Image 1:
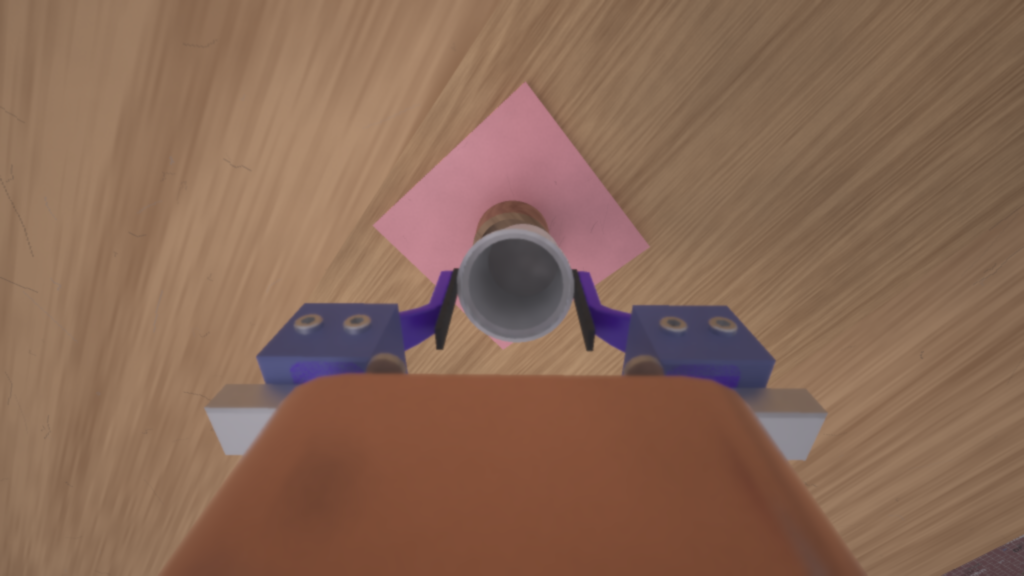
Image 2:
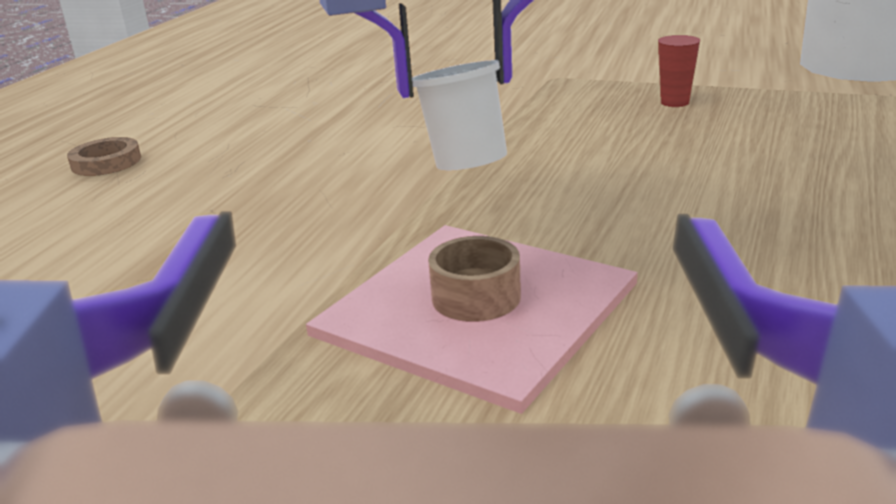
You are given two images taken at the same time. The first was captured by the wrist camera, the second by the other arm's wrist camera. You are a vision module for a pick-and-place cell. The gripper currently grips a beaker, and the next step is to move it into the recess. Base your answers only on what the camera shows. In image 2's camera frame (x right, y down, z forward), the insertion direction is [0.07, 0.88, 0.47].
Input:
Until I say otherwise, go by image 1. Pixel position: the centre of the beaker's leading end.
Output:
(523, 262)
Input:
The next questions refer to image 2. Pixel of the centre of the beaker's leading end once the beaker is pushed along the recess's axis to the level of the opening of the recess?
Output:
(476, 242)
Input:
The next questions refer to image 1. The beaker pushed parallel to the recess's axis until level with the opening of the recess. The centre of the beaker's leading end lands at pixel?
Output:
(522, 228)
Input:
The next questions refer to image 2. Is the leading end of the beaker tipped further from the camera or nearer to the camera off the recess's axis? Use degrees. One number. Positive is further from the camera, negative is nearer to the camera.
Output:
-10
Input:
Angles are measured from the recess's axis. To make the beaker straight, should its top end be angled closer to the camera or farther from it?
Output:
It should be angled closer to the camera.
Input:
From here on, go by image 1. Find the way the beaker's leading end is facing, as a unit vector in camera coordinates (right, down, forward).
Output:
[0.10, -0.27, 0.96]
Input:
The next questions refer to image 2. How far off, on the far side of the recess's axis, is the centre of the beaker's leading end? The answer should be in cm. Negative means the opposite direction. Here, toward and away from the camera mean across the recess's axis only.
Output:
1.0
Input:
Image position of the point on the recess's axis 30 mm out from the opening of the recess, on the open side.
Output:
(469, 173)
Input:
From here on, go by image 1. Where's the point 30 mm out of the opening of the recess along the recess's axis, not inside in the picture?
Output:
(511, 287)
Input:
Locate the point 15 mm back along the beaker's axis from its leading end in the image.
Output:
(519, 273)
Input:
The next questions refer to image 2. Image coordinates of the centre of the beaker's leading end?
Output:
(471, 159)
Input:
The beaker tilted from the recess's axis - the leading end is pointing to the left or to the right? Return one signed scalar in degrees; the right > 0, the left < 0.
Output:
8
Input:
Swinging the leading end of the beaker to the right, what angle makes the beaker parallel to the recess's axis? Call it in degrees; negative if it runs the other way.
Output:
-8
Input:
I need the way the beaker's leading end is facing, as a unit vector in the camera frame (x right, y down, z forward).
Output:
[0.20, 0.93, 0.30]
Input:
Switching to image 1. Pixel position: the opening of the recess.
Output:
(512, 251)
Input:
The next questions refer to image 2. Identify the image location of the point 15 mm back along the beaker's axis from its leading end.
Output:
(462, 114)
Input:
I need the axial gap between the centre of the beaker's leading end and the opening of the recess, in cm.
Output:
3.1
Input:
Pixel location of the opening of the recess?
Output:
(473, 256)
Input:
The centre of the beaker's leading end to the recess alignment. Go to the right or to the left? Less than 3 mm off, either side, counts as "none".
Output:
none
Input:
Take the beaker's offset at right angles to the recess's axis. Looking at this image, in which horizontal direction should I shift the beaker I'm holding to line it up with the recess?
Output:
To the left.
